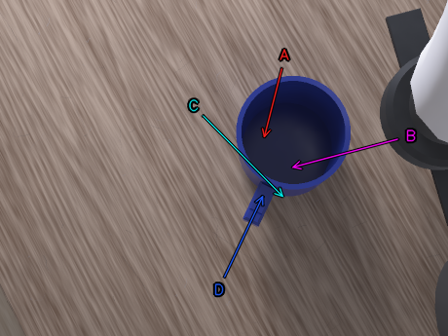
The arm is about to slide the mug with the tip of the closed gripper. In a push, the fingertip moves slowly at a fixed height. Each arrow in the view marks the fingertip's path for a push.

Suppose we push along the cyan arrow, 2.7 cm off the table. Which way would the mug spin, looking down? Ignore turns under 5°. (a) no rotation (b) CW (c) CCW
c
